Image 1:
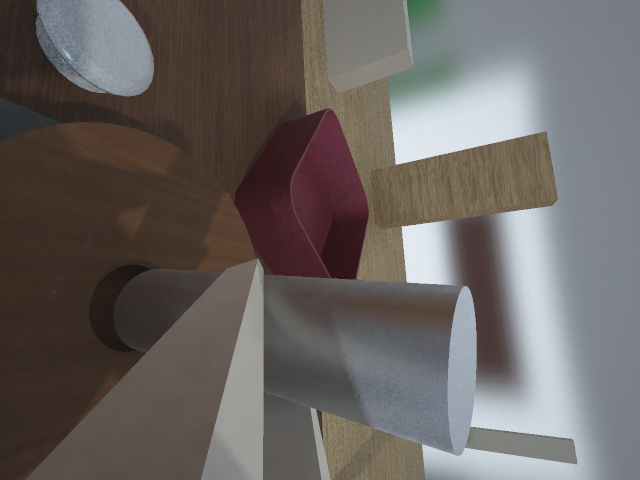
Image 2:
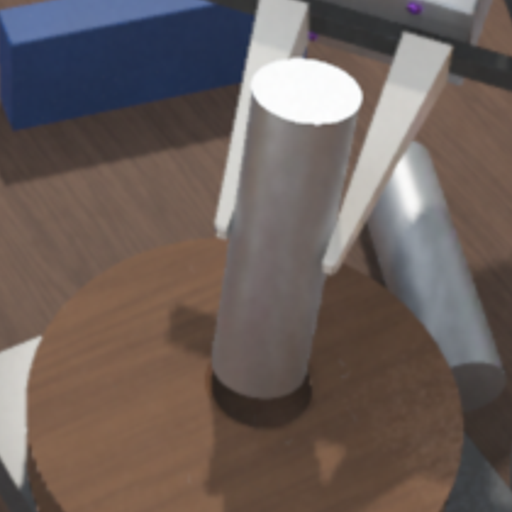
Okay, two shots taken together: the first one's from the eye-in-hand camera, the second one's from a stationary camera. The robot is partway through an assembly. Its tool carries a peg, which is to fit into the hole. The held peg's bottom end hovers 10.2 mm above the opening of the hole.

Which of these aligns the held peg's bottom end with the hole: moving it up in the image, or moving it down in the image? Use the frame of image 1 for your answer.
up

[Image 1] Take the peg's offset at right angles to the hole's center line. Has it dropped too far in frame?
Yes

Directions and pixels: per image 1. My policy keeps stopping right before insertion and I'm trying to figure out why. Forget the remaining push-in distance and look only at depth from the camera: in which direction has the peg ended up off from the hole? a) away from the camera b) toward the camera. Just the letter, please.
a

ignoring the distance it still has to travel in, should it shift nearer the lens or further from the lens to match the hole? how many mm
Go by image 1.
nearer the lens, 1 mm

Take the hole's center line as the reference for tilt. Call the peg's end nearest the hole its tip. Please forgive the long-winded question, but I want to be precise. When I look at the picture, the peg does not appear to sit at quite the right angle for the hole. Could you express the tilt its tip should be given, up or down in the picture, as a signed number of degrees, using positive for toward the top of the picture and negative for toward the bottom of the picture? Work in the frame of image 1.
-7°

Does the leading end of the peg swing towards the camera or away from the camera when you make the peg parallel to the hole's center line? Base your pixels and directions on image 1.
towards

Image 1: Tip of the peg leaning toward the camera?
No
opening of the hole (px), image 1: (136,307)
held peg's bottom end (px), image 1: (156,309)
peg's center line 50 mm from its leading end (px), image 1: (248,326)
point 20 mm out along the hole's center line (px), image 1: (171,305)
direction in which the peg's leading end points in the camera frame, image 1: [-0.83, 0.01, 0.56]
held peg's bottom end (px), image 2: (258,364)
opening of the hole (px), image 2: (261,383)
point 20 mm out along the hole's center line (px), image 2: (267,347)
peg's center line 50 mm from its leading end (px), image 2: (279,248)
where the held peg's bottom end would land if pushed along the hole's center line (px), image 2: (256,382)
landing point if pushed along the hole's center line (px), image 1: (139,310)

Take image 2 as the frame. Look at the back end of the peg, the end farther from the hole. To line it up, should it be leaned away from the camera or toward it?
Toward it

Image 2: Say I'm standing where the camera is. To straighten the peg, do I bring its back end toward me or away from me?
Toward
